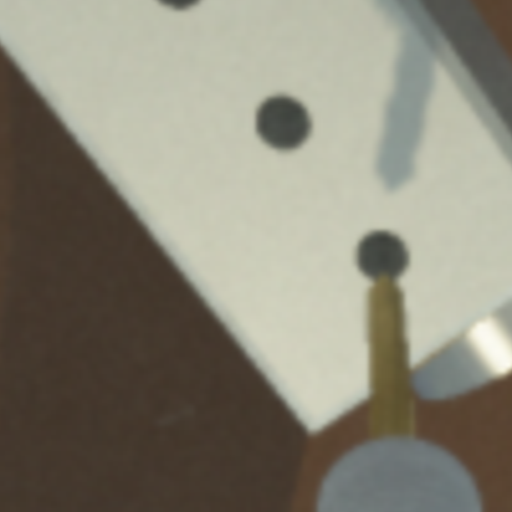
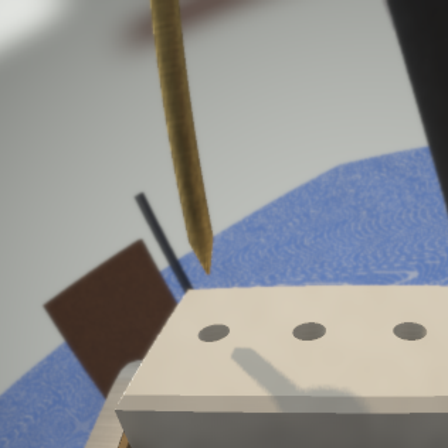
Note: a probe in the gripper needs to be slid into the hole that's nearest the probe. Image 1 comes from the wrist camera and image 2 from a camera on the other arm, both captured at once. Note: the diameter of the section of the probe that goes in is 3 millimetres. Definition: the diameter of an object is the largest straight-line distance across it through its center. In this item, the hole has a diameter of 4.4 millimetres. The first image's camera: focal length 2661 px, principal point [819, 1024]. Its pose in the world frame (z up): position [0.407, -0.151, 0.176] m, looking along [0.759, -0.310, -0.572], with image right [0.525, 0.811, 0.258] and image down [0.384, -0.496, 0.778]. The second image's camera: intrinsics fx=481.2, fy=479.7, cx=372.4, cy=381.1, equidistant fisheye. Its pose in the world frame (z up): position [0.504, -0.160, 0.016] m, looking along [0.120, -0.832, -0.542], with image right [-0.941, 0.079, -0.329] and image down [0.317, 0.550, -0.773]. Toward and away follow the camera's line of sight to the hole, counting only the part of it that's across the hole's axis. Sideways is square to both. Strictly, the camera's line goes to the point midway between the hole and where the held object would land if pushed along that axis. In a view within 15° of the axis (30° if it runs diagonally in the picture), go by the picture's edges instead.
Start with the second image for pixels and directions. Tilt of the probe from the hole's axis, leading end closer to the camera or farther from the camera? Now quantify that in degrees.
closer, 1°

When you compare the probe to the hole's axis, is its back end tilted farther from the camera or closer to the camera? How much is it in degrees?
farther, 1°

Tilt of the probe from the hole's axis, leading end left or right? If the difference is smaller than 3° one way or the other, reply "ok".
ok

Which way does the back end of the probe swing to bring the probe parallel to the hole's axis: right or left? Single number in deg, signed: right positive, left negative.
2

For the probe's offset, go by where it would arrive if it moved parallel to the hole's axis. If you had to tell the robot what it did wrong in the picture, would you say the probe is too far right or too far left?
I'd say it's too far right.

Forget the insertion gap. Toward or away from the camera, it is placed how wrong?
Too much toward the camera

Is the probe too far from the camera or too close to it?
Too close to the camera, by 1.3 mm.
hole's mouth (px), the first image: [382, 256]
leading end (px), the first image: [383, 276]
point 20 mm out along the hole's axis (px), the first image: [385, 345]
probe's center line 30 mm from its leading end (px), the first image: [394, 440]
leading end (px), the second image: [208, 274]
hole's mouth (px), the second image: [213, 332]
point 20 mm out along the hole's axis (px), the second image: [186, 186]
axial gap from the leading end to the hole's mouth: 9.0 mm
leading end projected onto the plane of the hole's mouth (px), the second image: [220, 336]
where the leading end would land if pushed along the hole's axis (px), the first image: [382, 238]
